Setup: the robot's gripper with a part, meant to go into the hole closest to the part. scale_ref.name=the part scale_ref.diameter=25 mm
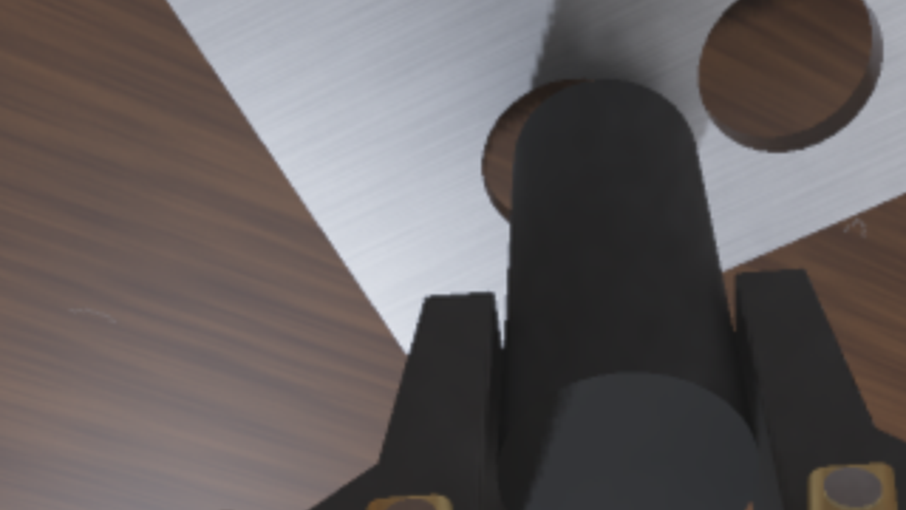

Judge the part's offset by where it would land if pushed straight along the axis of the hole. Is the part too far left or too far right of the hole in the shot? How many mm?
Right, 4.2 mm

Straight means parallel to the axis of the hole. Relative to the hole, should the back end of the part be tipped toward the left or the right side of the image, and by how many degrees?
Toward the right side, 6 degrees
